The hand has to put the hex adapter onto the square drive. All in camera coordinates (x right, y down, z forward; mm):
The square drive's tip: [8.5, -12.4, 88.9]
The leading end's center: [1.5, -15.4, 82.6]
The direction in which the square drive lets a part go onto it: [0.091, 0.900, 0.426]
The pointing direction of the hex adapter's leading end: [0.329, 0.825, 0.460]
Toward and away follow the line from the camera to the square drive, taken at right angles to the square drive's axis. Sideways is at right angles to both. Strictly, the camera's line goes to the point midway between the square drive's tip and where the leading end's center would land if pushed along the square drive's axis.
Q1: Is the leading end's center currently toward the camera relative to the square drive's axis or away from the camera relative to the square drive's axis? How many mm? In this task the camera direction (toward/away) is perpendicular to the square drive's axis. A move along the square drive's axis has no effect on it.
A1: 4.6 mm toward

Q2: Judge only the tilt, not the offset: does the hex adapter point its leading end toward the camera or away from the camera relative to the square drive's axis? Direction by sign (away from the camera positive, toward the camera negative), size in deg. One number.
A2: 4

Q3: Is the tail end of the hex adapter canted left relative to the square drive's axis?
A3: yes

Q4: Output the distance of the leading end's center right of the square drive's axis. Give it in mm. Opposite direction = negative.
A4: -6.3
